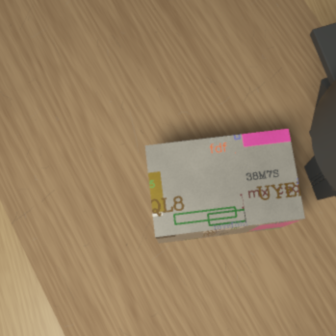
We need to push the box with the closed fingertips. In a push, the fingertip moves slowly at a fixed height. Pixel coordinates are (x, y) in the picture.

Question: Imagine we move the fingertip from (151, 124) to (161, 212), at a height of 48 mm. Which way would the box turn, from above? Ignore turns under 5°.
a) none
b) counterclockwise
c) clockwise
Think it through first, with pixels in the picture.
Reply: In the picture, it goes mostly down.
The center of mass is at (218, 190).
The push's line passes left of the center of mass.
Pushing down, left of the center of mass, turns it counterclockwise.
Answer: b
